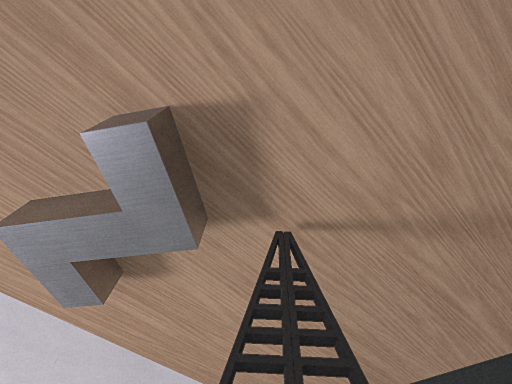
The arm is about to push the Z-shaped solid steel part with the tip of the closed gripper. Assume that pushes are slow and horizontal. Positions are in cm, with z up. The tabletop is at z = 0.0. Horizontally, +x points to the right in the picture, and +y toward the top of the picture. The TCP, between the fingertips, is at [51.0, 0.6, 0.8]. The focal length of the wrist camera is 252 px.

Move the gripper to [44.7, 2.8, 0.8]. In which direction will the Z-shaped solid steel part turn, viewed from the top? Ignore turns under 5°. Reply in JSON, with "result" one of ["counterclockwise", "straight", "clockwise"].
{"result": "counterclockwise"}
